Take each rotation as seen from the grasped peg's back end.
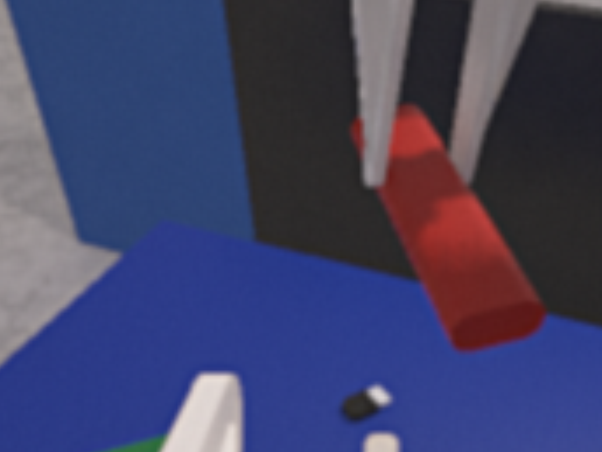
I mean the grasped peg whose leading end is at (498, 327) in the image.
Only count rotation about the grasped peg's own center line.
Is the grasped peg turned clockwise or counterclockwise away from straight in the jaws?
Clockwise
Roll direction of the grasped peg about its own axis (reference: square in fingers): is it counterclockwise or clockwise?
Clockwise
